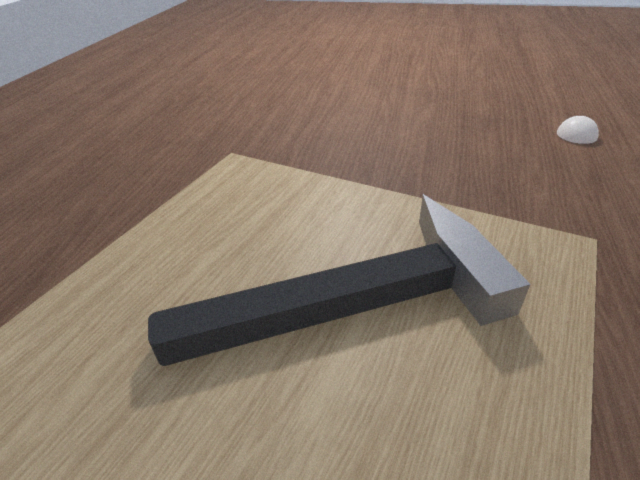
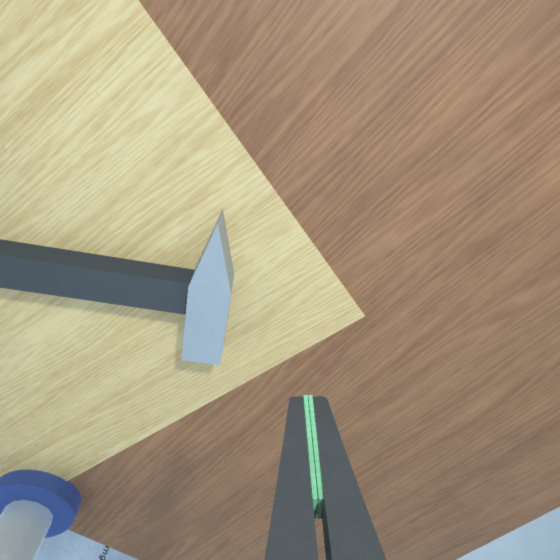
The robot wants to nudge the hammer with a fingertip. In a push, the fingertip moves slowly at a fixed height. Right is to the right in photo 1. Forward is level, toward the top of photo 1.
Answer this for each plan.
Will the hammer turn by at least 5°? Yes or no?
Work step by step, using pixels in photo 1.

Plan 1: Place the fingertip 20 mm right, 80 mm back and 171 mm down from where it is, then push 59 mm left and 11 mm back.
Center of mass: [450, 264]
Path: [518, 252] to [442, 264]
Looking along the push, its line passes 1 mm right of the center of mass.
That leaves almost no lever to turn it.
Answer: No
